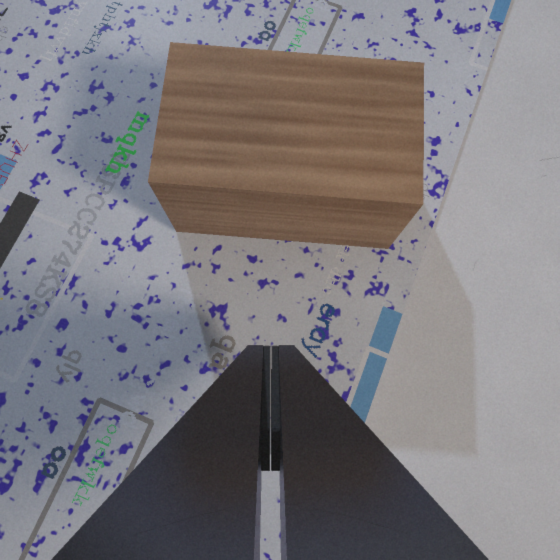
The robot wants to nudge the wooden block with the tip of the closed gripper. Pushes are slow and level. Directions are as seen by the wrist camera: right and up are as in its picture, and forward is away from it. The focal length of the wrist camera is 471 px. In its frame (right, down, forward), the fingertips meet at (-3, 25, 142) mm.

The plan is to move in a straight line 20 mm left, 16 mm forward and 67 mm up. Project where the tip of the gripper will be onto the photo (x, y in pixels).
(211, 155)

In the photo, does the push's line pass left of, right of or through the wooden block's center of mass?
Left of it

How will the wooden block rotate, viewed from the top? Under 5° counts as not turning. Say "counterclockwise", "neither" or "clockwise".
clockwise
